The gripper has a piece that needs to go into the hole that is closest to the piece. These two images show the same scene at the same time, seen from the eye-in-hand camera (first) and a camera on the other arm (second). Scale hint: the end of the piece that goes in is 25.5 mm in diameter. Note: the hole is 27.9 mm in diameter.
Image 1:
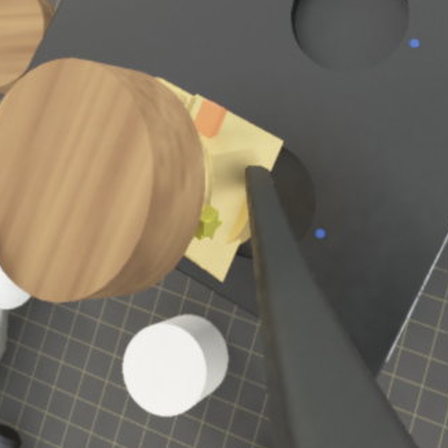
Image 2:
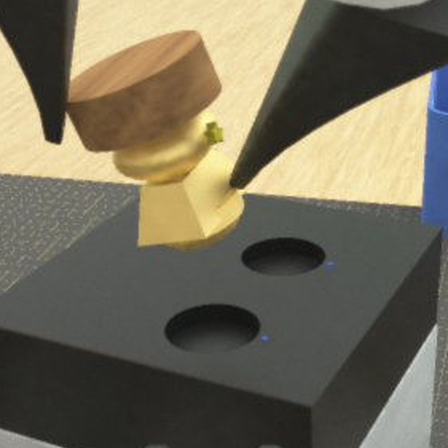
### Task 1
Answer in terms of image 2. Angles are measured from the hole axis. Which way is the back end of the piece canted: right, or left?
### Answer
It's canted left.
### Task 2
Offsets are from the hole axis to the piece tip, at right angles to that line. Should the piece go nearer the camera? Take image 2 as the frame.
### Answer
Yes
